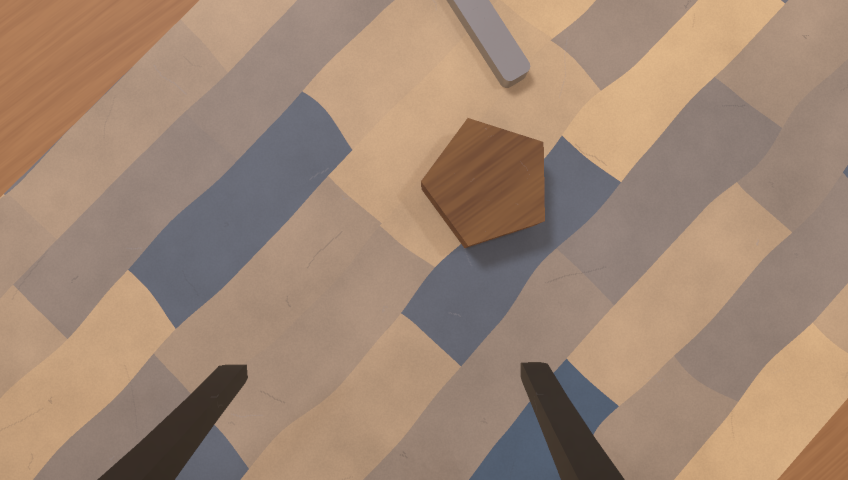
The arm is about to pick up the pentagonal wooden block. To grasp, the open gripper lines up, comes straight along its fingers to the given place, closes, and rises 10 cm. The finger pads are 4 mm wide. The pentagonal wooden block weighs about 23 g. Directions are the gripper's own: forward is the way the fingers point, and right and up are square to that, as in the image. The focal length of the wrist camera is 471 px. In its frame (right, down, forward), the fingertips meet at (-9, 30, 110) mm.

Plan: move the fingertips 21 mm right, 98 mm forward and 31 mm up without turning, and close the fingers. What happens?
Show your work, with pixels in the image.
Open fingertips: (376, 195) and (526, 194)
Their height above the table: 16 mm
Way in: a finger hits the pentagonal wooden block at (527, 199).
Answer: A finger hits the pentagonal wooden block on the way in.

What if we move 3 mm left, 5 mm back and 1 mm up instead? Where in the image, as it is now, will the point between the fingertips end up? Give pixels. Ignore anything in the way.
(370, 376)
